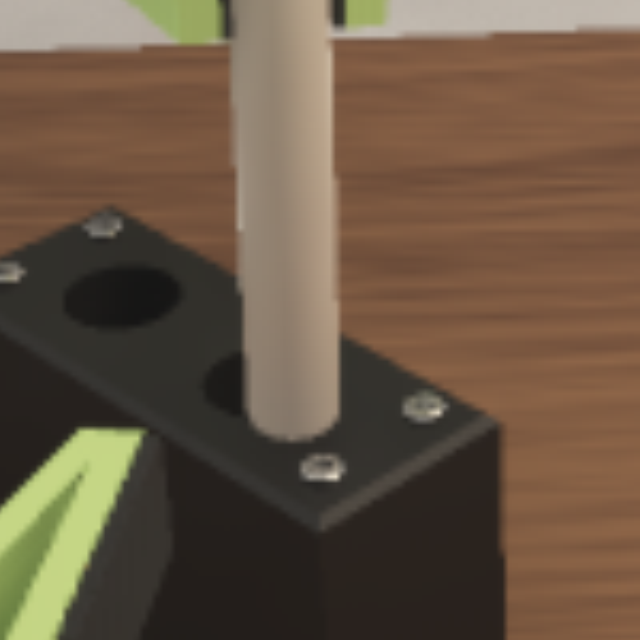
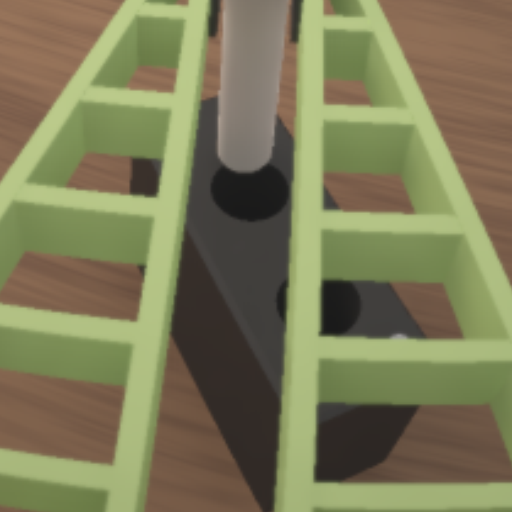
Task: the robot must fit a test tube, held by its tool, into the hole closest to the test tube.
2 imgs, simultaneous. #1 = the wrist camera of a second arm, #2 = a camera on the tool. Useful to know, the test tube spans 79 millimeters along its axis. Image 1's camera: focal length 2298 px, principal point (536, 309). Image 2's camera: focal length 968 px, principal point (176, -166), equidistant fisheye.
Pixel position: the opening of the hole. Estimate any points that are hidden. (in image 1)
(265, 381)

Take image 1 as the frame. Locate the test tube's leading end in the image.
(294, 416)

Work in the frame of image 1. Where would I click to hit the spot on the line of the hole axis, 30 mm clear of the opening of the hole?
(243, 127)

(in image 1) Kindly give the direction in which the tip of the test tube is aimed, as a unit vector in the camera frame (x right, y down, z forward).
[-0.02, 0.85, 0.53]

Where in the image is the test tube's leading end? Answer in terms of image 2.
(244, 153)

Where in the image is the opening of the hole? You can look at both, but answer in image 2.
(250, 189)

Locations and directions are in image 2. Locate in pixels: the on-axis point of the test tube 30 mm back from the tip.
(253, 30)

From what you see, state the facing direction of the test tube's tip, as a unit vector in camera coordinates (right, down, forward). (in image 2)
[0.00, 0.84, 0.55]

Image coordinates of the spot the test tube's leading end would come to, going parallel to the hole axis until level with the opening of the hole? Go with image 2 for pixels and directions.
(243, 154)

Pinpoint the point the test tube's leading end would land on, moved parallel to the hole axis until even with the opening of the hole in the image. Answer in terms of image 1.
(294, 418)

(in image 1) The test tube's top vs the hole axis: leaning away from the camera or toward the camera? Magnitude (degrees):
0°

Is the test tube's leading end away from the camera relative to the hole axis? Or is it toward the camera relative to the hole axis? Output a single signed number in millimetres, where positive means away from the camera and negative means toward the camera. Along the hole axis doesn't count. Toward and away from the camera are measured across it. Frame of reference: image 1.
-7.1

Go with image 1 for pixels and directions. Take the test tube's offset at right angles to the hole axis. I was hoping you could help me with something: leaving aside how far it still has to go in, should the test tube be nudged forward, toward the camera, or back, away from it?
back
